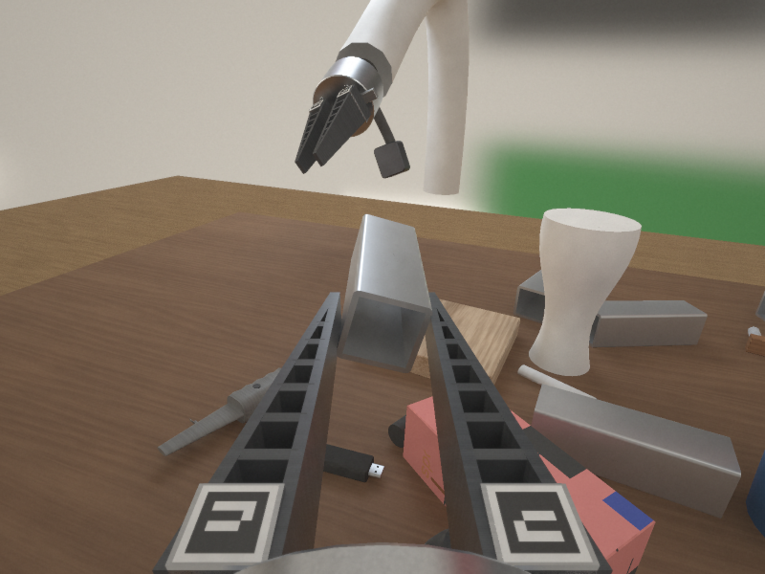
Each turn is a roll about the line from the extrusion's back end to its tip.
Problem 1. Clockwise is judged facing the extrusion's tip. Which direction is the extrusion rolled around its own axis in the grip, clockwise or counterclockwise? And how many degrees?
counterclockwise, 16 degrees
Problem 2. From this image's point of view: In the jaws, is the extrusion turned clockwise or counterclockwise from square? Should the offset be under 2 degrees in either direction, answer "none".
clockwise
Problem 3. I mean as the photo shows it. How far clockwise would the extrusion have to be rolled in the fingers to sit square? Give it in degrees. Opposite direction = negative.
-16
